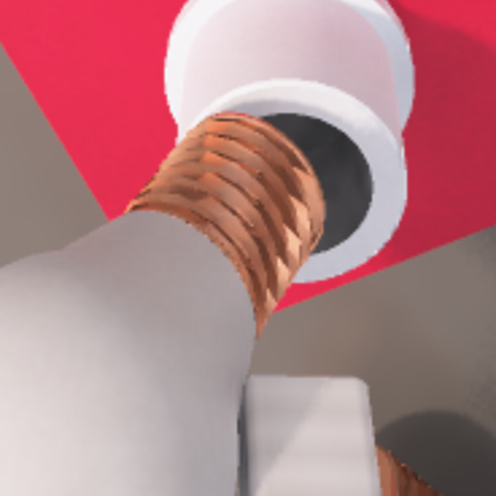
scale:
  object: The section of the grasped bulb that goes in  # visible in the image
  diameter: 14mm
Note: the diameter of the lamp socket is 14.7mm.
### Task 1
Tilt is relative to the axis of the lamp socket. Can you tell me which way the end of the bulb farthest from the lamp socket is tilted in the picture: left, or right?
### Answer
Left
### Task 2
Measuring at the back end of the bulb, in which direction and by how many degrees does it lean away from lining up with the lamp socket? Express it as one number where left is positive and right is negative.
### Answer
+25°
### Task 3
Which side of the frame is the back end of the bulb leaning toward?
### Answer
Left
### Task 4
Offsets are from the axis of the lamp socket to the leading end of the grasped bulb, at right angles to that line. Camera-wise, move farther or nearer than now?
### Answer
Farther
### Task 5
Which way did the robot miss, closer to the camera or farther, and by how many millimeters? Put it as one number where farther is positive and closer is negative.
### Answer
-3.0 mm
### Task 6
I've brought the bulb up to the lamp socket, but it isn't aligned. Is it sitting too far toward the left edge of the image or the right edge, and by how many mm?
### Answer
The left edge, 3.1 mm
